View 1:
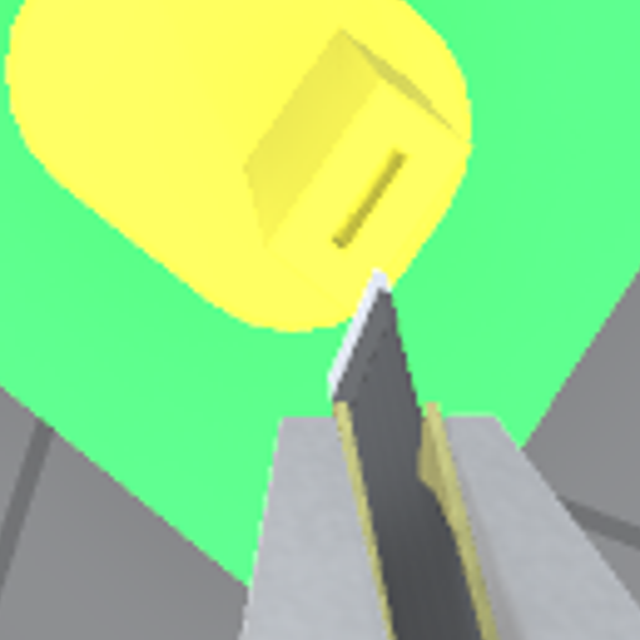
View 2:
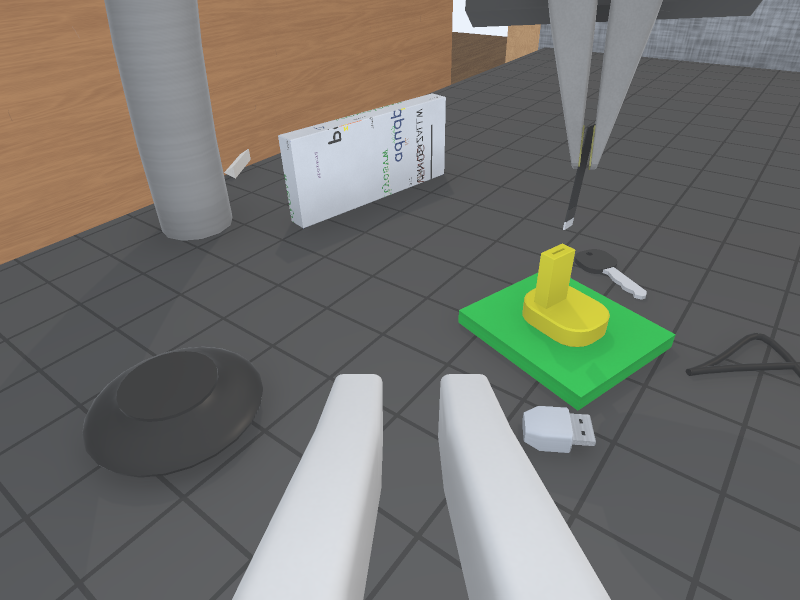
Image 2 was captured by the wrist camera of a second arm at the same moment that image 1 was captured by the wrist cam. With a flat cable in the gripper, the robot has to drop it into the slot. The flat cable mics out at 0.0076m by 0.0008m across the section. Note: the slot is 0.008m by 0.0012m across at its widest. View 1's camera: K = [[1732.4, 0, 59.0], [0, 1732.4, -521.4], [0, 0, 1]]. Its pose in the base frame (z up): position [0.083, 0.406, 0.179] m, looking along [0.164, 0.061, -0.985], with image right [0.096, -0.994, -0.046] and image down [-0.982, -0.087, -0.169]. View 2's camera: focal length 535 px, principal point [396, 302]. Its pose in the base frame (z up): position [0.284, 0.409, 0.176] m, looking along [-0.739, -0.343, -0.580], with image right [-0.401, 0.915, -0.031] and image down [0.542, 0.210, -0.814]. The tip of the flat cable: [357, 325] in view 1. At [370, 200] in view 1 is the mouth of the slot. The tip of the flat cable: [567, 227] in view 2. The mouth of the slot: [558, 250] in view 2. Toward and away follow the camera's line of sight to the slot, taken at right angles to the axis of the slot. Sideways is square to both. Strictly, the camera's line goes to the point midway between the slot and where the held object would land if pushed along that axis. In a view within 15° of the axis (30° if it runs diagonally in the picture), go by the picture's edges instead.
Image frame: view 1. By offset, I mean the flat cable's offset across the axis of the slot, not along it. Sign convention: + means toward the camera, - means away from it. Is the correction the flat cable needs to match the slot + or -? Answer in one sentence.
The correction is +.
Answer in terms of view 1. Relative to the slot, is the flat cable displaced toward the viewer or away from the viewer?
Away from the viewer
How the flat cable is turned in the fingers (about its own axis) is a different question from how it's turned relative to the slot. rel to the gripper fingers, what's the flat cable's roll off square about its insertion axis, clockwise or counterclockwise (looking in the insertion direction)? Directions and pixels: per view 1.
clockwise
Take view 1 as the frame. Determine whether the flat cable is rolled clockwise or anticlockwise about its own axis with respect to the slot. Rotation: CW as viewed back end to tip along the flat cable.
Anticlockwise
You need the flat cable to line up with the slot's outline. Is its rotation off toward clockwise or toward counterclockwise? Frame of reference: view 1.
It's off toward counterclockwise.
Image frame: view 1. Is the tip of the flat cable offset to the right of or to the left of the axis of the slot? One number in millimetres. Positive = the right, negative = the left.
-4.4
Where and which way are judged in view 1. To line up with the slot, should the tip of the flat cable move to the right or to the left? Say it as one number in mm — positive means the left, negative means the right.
-4.4
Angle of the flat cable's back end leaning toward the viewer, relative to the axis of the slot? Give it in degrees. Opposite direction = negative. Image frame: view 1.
0
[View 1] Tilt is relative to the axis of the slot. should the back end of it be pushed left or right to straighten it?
right
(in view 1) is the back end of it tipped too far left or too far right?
left
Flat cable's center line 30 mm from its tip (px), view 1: [399, 535]
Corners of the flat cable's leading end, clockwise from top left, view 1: [374, 267], [386, 273], [339, 383], [327, 377]
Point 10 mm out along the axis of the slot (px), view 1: [389, 236]
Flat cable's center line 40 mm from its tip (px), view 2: [587, 142]
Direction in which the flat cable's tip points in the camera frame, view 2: [-0.03, 0.82, 0.57]
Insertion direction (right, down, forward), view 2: [0.03, 0.81, 0.58]
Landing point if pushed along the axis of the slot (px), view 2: [564, 245]
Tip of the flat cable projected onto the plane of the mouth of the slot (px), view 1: [340, 282]
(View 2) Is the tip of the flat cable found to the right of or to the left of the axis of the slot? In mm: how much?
Right, 2.3 mm
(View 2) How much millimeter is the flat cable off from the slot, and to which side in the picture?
2.3 mm to the right
